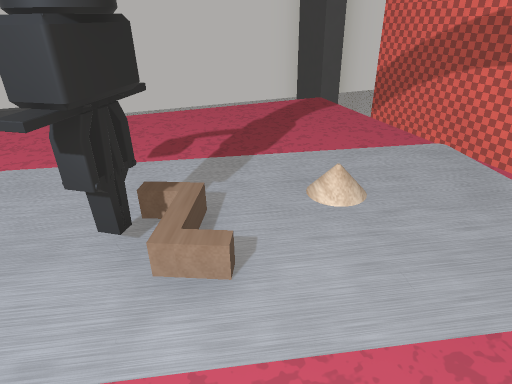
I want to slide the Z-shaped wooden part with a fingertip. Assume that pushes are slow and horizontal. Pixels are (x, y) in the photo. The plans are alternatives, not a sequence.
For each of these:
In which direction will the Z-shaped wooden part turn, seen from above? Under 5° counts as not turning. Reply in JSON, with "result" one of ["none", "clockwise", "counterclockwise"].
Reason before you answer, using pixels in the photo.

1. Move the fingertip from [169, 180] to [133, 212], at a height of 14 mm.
Center of mass: [181, 223]
Looking along the push, its line passes 48 mm right of the center of mass.
Pushing on the right turns it counterclockwise.
Answer: {"result": "counterclockwise"}

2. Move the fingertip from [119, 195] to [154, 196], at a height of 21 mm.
Center of mass: [181, 223]
Looking along the push, its line passes 32 mm left of the center of mass.
Pushing on the left turns it clockwise.
Answer: {"result": "clockwise"}
